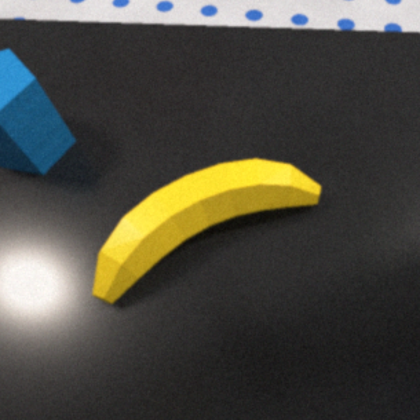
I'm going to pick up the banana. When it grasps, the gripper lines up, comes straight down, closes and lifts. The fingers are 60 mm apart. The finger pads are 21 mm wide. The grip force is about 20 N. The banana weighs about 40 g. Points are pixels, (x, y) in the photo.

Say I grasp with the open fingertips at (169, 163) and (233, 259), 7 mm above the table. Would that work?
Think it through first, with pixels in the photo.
Way in: clear.
The fingers overlap it by 17 mm from their tips.
Width at the pads: 28 mm
Once gripped, the pads press on it about 5° from head-on.
Weight: about 40 g
Center of mass: (201, 210), 4 mm horizontally from the middle of where it's gripped
The pads can hold that.
Answer: Yes.
